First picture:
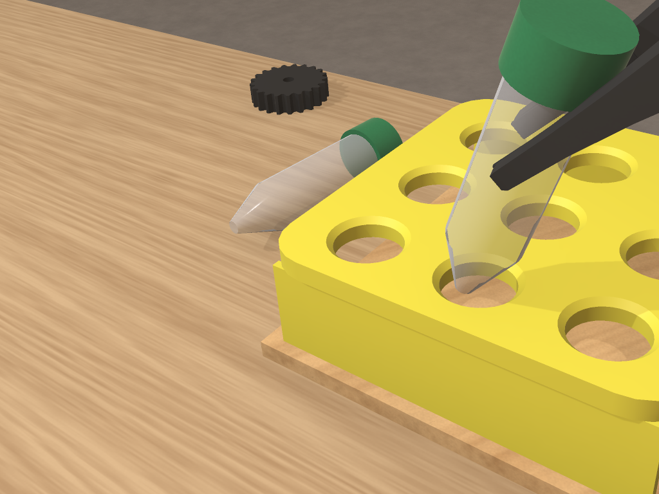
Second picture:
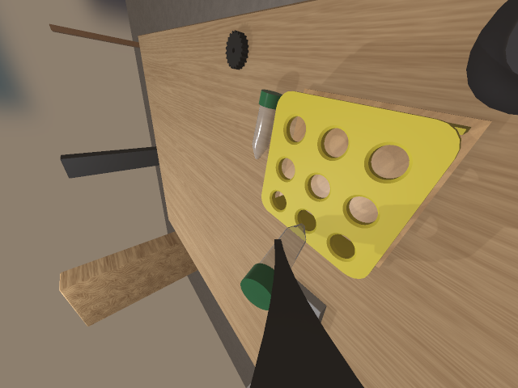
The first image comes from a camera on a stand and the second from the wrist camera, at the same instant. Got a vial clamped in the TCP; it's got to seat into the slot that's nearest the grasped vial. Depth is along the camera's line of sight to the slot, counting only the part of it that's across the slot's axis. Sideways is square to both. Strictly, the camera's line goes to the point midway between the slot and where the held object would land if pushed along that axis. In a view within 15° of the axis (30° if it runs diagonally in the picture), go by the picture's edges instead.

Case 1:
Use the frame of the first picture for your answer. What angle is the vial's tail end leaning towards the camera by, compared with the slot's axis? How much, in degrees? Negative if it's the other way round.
10

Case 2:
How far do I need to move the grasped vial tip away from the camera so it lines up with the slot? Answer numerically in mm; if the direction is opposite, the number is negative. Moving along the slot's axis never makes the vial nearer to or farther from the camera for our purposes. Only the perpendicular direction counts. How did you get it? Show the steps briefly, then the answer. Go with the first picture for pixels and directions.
The first picture: tip at (464, 286), slot at (478, 279)
The second picture: tip at (302, 225), slot at (305, 221)
Let g be the gap along the axis, d the offset away from the first picture's camera, and s the offset to the right in the first picture
s ≈ -4.0 mm
In the first picture it looks -2.3 mm out along the axis: 0.8 g + 0.6 d + 0.01 s = -2.3
In the second picture it looks 2.6 mm across the axis (down is positive): -0.88 d + 0.47 s = 2.6
Solving: g = 1.0 mm, d = -5.1 mm
Answer: 5.1

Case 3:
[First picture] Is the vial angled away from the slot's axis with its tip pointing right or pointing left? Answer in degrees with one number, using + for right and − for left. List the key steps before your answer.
Tip at (464, 286)
50 mm back along its center line: (522, 150)
If it were straight, that would be at (465, 126)
The difference has a component of 57.1 px right
At about 4.15 px/mm, that's 57.1 / 4.15 = 13.8 mm
Its tail end leans asin(13.8 / 50) = 16° that way, so its tip points left
Answer: -16
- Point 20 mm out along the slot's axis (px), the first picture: (479, 220)
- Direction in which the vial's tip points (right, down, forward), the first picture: [-0.17, 0.69, 0.71]
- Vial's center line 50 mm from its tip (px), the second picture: (280, 258)
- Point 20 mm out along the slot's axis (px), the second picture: (291, 228)
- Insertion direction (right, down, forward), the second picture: [0.76, -0.25, 0.59]
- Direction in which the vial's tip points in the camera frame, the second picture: [0.52, -0.39, 0.76]
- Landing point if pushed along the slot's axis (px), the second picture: (302, 225)
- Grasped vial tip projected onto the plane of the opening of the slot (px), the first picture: (464, 289)

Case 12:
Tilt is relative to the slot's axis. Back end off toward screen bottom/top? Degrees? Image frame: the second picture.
Toward screen bottom, 16°

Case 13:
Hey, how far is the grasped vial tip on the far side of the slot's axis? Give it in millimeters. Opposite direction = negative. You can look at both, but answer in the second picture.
6.0
